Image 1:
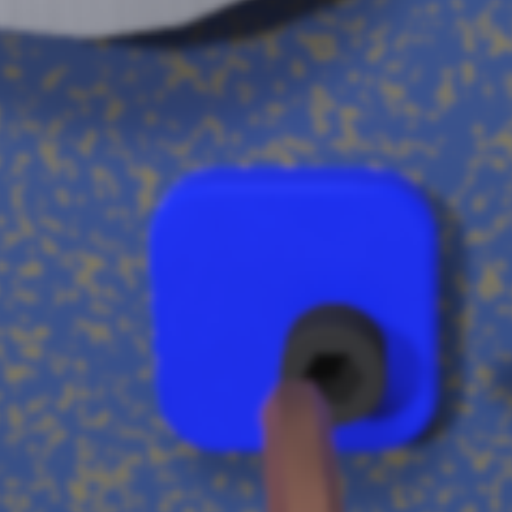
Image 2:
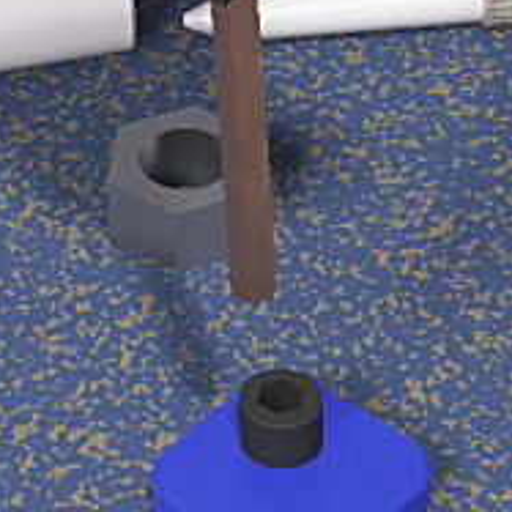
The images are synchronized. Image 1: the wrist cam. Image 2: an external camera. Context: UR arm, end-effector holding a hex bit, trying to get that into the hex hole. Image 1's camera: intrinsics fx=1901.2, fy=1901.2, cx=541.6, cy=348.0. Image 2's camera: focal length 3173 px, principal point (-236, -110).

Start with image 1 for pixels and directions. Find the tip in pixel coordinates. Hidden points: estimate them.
(294, 406)

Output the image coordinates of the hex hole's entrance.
(332, 378)

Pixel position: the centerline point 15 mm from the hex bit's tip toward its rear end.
(301, 473)

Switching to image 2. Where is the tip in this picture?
(254, 292)

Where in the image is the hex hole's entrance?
(280, 396)

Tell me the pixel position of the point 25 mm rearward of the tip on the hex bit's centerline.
(244, 155)

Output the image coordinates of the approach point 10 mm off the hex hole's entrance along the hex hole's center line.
(280, 350)

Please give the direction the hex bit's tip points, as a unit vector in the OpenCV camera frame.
[0.13, 0.87, 0.48]

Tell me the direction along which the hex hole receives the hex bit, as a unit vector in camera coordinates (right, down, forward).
[0.10, 0.81, 0.58]

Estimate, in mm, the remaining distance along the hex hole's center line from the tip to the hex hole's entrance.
30 mm

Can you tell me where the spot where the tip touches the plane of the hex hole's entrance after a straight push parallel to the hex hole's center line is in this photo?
(256, 435)

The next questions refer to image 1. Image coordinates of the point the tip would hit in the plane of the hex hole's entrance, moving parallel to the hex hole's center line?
(309, 308)

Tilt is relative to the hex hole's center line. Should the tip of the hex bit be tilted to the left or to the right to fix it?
The tip should be tilted to the right.

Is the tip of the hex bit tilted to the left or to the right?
The tip is tilted to the left.

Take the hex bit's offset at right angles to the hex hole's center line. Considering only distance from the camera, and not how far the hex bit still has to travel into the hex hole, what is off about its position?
It is too close to the camera

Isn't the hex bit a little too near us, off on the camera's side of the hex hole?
Yes

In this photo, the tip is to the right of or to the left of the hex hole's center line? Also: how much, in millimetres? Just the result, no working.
Left, 4 mm

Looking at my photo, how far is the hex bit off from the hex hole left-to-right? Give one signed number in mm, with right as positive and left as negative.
-4 mm

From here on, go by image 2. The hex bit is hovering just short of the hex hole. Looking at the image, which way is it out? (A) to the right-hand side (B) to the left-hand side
B

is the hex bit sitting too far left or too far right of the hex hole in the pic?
too far left
